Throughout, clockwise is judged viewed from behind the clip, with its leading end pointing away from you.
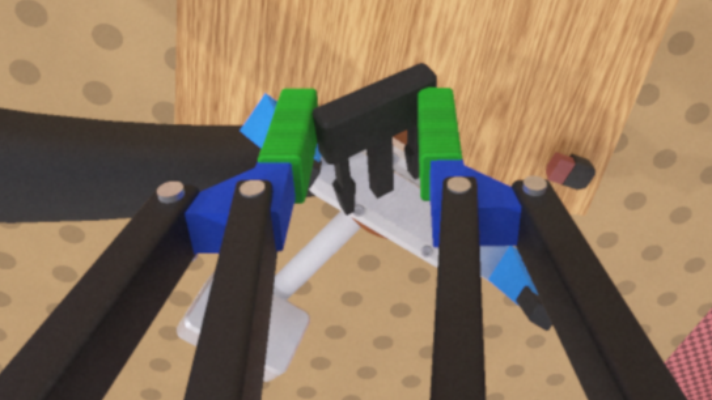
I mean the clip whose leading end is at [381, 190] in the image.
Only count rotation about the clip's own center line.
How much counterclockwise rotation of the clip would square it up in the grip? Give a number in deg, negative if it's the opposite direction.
-31.7
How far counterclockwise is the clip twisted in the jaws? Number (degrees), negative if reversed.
+31.7
